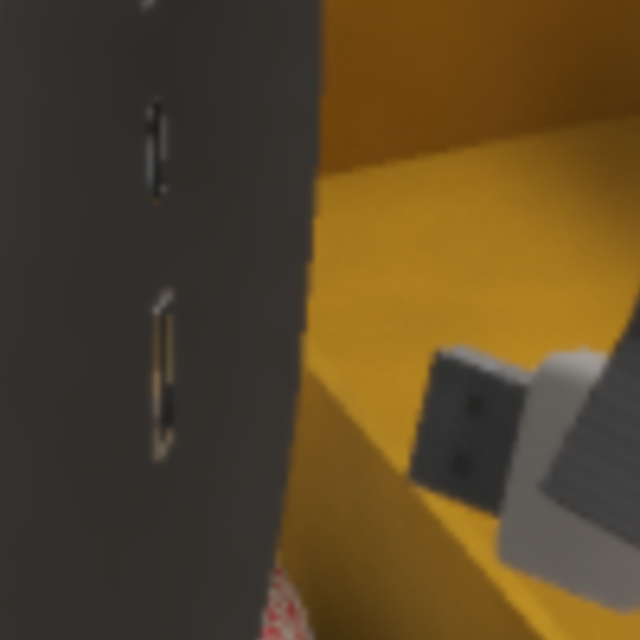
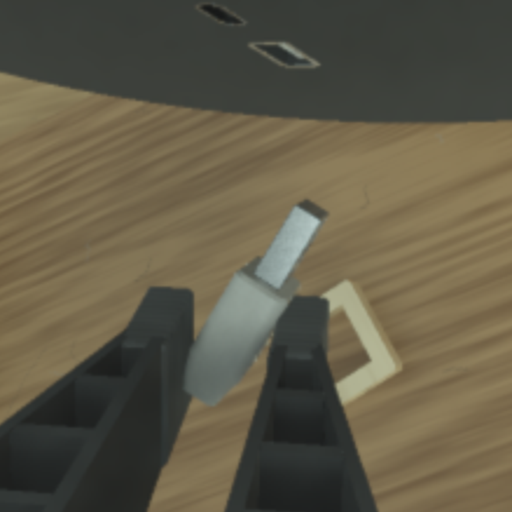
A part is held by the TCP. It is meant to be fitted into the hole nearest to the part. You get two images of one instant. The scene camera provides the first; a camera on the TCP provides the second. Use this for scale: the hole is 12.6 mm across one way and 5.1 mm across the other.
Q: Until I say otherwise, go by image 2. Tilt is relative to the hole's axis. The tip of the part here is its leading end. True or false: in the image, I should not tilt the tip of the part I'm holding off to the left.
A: False
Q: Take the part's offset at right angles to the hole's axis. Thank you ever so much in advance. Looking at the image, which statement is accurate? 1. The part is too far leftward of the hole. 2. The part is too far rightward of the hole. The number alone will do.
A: 2
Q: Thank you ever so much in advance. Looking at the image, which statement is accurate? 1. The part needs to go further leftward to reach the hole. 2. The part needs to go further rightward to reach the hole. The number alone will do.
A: 1
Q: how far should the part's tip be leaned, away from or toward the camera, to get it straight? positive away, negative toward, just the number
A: +14°
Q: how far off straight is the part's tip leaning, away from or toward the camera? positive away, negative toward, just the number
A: -14°
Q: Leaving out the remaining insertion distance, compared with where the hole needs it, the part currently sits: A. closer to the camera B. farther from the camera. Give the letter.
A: B
